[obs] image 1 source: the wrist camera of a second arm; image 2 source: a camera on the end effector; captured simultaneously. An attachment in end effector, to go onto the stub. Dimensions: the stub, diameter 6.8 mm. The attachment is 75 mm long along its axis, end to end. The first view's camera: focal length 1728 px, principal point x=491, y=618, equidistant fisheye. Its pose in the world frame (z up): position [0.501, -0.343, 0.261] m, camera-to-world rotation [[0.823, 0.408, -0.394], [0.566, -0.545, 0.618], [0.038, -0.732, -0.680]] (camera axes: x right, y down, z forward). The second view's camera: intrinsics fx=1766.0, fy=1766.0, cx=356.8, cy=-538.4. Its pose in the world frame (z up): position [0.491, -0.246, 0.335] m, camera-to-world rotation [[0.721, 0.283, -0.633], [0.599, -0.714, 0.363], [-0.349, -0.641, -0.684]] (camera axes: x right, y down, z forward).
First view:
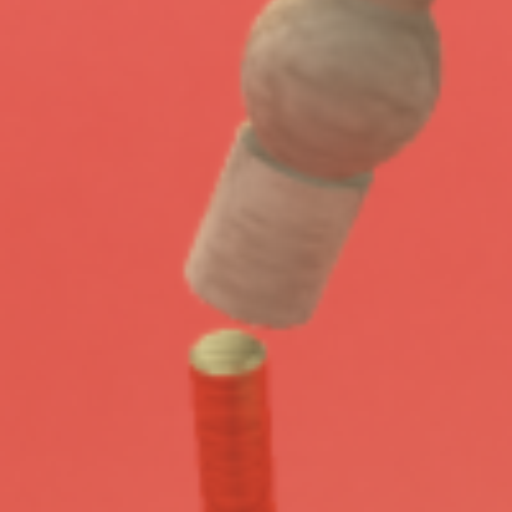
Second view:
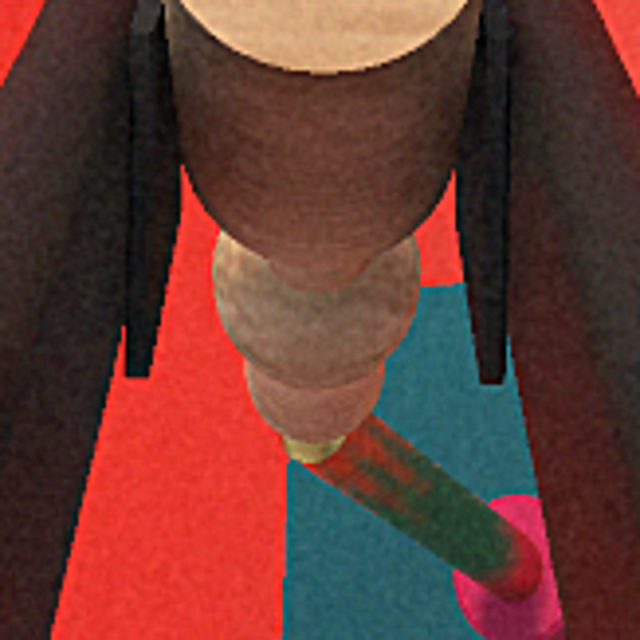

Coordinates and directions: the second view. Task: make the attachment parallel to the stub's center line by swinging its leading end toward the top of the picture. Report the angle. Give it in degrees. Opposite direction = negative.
1.6
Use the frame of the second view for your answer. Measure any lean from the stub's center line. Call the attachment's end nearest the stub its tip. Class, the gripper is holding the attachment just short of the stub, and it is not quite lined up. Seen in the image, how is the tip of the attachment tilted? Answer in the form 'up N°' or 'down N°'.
down 1.6°
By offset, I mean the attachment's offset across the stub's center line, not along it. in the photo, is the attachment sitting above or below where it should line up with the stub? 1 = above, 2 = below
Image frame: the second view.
1
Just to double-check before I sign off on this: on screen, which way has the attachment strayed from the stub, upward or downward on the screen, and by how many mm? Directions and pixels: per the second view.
Upward, 2.7 mm
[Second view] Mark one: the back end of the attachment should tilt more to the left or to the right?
left
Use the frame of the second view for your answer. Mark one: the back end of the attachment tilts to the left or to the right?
right
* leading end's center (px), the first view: x=249, y=290
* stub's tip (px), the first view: x=227, y=347
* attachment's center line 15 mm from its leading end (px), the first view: x=310, y=144
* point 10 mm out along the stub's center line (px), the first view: x=221, y=248
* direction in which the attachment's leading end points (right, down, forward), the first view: [-0.40, 0.71, 0.58]
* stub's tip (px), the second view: x=310, y=417
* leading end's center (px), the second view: x=315, y=368
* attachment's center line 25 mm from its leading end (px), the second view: x=317, y=257
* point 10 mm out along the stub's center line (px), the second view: x=266, y=384
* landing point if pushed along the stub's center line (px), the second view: x=331, y=381
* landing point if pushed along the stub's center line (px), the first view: x=251, y=329
